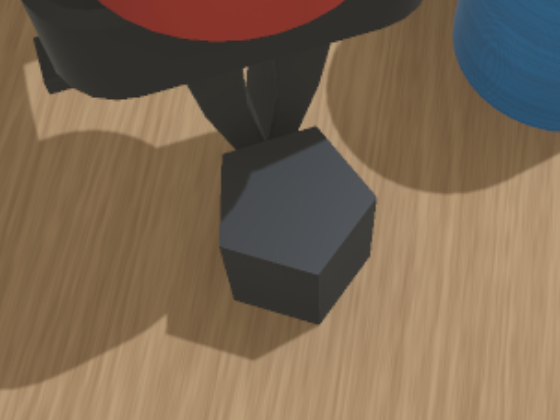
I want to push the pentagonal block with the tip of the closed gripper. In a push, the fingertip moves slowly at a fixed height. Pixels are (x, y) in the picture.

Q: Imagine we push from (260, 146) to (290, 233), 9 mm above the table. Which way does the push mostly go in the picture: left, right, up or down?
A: down

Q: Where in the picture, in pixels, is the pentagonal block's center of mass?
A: (293, 230)

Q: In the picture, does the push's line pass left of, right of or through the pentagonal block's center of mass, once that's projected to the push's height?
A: Through it

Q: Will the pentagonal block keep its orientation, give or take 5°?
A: Yes
